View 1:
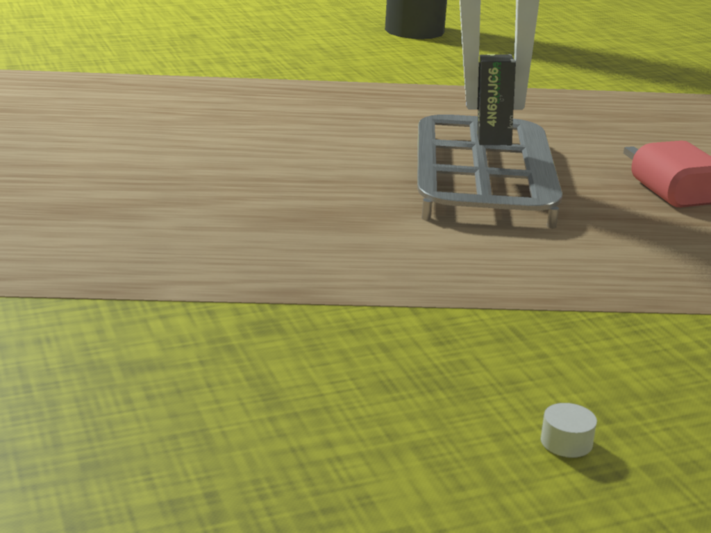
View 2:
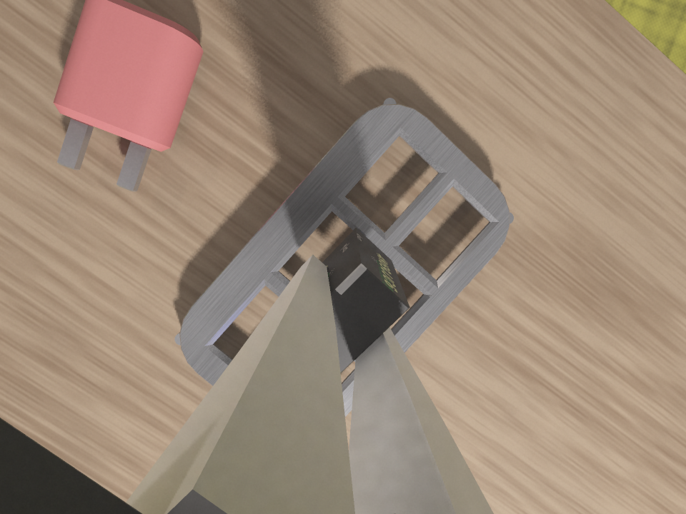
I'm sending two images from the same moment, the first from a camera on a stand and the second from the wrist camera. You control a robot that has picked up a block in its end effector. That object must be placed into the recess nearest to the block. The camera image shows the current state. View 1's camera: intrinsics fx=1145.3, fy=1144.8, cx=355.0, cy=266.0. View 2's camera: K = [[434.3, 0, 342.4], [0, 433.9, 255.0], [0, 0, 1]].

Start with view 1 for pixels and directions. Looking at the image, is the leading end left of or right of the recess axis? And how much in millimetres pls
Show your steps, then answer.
Leading end at (494, 140), recess at (505, 156)
Gap along the axis ≈ 10.4 mm
Pushed straight in, it lands at (492, 158)
Its miss has a component of 13.3 px left
Scale that way ≈ 1.8 px/mm
Offset = 13.3 / 1.8 = 7.4 mm
Final answer: left, 7.4 mm
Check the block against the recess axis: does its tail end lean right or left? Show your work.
Leading end at (494, 140)
30 mm back along its center line: (496, 86)
If it were straight, that would be at (499, 88)
The difference has a component of 4.0 px left
At about 1.85 px/mm, that's 4.0 / 1.85 = 2.2 mm
Its tail end leans asin(2.2 / 30) = 4° that way, so its leading end points right
Final answer: left
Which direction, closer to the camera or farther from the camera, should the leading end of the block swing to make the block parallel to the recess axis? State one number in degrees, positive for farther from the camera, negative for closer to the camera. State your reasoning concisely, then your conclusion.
If it were straight, the block would be seen about 70° from end-on
It's seen about 79° from end-on
Its tail end leans 79 - 70 = 9° farther from the camera, so its leading end points closer to the camera
Final answer: +9
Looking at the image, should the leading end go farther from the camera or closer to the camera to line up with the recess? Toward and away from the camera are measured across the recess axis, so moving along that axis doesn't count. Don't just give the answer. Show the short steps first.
Leading end at (494, 140), recess at (505, 156)
Gap along the axis ≈ 10.4 mm
Pushed straight in, it lands at (492, 158)
Its miss has a component of 2.4 px closer to the camera
Scale that way ≈ 0.64 px/mm
Offset = 2.4 / 0.64 = 3.8 mm
Final answer: farther
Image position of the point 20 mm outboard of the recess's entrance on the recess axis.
(509, 123)
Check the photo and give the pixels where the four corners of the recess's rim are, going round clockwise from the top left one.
(485, 145), (522, 148), (527, 168), (488, 166)
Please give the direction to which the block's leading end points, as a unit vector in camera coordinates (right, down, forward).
[0.00, 0.95, 0.30]
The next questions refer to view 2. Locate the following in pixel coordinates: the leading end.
(347, 271)
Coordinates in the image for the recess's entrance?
(325, 259)
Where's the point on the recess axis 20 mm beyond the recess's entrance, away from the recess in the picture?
(326, 267)
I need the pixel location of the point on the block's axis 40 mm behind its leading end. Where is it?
(348, 314)
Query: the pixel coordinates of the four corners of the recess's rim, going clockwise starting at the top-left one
(332, 211), (372, 247), (318, 307), (277, 271)
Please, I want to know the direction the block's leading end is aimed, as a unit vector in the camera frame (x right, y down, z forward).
[0.00, -0.27, 0.96]
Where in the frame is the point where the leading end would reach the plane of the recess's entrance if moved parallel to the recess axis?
(345, 267)
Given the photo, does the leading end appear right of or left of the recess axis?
right
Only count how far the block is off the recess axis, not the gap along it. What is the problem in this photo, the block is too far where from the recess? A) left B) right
B
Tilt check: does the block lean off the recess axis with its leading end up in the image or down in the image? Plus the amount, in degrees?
up, 9 degrees
